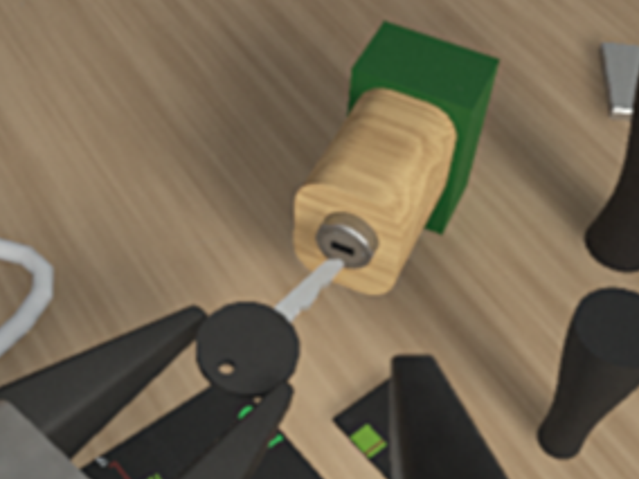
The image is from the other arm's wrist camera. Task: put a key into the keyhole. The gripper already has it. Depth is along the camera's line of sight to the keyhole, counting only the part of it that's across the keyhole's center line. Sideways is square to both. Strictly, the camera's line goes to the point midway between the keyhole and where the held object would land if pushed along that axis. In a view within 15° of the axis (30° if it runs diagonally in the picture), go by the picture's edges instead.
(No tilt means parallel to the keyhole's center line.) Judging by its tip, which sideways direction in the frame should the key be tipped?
Left

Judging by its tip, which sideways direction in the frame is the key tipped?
Right

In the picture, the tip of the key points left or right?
right

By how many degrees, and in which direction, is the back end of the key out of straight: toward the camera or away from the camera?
6°, away from the camera

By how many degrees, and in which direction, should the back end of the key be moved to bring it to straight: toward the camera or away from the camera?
6°, toward the camera

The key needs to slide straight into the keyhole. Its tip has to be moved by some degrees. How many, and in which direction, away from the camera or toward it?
6 degrees, away from the camera.

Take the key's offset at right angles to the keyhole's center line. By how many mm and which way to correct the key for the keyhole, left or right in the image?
1.7 mm left

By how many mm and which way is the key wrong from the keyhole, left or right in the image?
1.7 mm right

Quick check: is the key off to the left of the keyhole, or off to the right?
It's off to the right.
